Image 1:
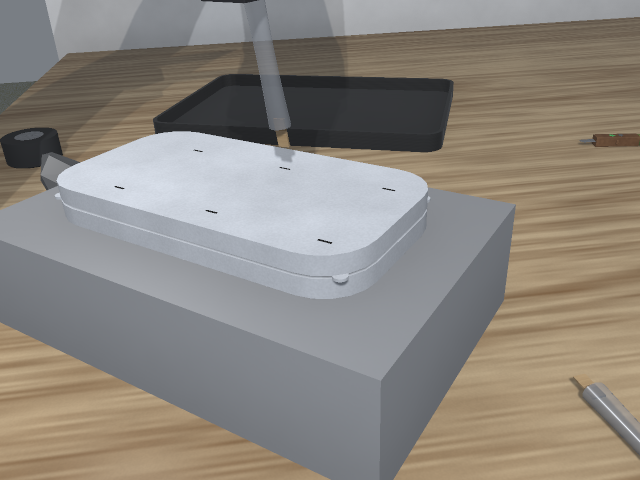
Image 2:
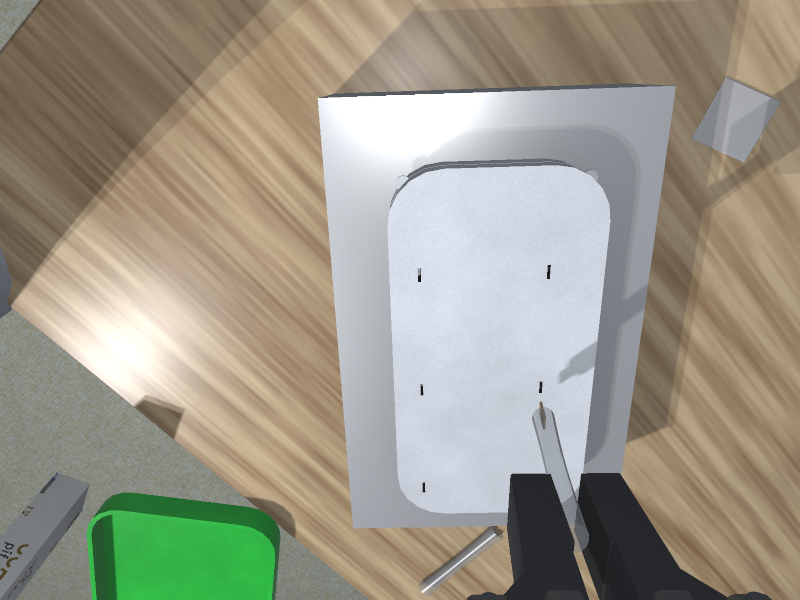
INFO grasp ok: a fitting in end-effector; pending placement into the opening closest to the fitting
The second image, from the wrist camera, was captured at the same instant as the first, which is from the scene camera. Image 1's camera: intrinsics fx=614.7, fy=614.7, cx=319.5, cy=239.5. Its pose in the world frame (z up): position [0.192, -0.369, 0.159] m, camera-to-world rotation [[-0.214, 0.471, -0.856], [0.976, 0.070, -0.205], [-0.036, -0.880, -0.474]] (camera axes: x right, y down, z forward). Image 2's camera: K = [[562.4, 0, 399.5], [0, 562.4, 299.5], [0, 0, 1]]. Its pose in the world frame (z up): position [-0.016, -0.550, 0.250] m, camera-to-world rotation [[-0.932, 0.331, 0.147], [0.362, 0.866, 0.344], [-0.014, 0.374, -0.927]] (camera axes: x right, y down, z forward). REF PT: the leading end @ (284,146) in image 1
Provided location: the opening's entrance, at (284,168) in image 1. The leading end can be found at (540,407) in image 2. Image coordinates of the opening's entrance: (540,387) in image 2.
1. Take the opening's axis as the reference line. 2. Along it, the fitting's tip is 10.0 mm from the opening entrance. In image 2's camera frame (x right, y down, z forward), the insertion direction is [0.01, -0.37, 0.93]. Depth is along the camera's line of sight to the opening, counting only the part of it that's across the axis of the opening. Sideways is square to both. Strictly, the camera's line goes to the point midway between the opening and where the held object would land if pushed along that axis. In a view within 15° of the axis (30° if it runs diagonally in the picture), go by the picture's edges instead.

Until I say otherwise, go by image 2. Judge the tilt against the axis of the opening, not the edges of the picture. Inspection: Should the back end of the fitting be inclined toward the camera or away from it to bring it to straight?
The back end should be inclined 7° away from the camera.
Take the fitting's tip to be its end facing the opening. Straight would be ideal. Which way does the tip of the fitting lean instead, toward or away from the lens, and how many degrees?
Away from the lens, 7°
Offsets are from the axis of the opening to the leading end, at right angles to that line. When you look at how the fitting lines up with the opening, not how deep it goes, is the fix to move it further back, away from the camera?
No
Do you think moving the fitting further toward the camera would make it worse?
No
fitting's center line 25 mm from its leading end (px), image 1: (270,81)
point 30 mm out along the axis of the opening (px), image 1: (279,91)
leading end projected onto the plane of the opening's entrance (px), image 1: (286,171)
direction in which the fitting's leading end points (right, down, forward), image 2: [0.12, -0.29, 0.95]
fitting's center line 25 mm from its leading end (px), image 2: (550,445)
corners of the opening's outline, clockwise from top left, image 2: (539,381), (542,381), (541,393), (538,393)
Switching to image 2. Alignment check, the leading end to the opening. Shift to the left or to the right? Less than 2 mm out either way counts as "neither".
right
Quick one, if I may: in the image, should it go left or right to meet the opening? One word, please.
right
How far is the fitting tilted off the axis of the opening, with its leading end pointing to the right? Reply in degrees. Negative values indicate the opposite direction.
4
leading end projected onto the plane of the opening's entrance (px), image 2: (534,392)
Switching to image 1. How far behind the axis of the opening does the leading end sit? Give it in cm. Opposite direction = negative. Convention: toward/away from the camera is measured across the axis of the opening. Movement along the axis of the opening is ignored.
-0.29
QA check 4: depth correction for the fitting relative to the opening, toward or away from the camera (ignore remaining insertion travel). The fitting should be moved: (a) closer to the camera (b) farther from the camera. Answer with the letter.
b
